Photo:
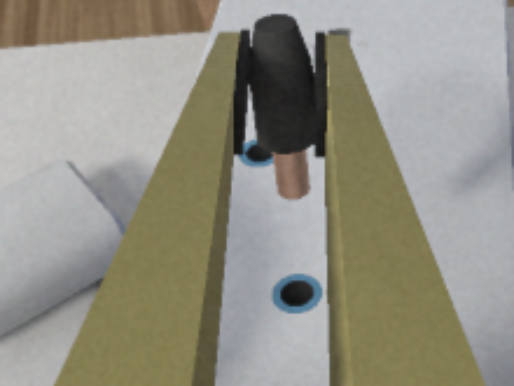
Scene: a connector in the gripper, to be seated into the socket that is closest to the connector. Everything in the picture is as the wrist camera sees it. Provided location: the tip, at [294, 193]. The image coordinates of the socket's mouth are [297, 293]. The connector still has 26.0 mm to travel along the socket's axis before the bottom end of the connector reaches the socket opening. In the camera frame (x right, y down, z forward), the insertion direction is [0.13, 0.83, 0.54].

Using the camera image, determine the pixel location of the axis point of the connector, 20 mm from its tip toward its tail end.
[282, 87]

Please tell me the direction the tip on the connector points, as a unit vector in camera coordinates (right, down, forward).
[0.10, 0.90, 0.42]

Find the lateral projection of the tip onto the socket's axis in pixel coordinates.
[279, 186]

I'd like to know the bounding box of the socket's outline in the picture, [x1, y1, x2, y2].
[279, 280, 314, 307]

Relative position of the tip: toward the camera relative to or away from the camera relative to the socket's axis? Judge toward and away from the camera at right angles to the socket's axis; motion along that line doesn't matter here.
toward

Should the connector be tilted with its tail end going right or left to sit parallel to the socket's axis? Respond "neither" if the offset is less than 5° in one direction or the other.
neither

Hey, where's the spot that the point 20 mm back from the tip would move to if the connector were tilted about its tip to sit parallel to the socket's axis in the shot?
[279, 98]

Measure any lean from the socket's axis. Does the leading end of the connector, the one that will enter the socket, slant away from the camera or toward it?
toward

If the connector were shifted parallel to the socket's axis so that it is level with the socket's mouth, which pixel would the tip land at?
[310, 300]
